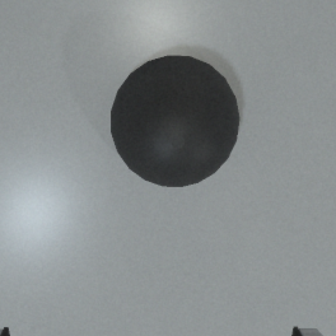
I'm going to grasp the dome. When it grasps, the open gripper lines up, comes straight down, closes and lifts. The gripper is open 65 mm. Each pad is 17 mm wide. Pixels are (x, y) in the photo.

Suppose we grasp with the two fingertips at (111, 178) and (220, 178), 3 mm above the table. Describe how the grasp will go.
It slips out as the fingers close.
